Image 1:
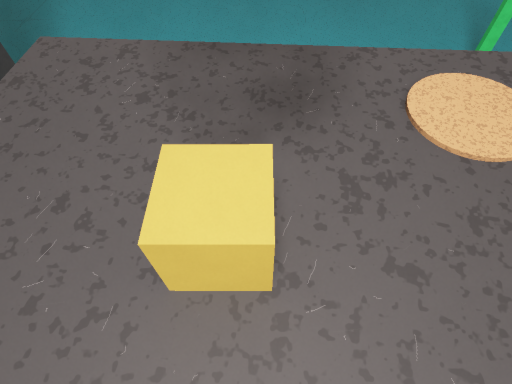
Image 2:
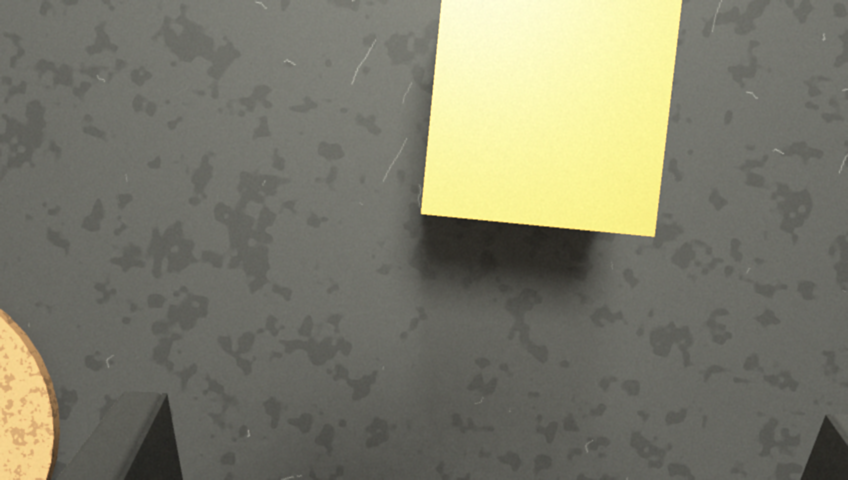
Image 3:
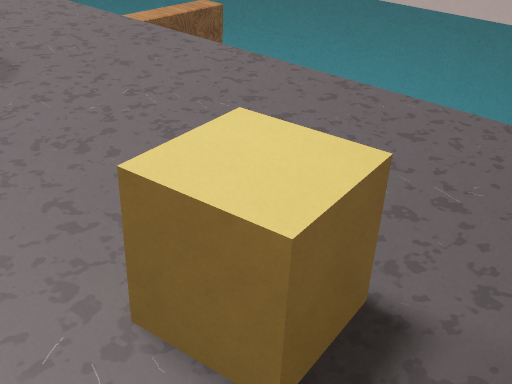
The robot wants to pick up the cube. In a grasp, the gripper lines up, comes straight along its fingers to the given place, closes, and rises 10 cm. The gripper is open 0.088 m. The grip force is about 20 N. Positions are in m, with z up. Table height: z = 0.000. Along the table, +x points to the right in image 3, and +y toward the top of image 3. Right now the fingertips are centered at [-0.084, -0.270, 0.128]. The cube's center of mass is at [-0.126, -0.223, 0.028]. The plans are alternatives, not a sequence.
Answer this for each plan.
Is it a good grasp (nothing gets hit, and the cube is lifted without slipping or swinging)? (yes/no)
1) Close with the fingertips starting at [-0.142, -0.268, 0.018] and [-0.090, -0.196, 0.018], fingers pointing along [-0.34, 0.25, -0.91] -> yes
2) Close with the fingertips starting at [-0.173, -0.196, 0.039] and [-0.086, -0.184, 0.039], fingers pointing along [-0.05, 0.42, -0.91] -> no
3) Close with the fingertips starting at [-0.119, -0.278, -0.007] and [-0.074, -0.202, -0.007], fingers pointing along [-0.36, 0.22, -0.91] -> no
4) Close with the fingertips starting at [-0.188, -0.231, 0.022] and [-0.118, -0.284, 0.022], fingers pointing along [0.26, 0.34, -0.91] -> no
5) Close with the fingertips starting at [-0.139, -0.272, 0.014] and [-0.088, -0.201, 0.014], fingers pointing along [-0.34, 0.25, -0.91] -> yes
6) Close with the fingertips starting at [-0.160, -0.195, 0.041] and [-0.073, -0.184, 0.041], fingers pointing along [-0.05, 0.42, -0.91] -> no
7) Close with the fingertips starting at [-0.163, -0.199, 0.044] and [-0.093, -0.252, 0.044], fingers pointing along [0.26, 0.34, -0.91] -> yes
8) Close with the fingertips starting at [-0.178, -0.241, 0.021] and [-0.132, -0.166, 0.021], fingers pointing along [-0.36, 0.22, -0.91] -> yes
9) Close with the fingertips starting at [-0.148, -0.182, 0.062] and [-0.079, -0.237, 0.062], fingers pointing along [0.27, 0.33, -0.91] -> no
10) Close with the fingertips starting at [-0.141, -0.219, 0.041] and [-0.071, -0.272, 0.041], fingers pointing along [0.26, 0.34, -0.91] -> no
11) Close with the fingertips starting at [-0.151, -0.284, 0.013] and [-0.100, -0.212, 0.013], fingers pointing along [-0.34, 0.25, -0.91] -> no
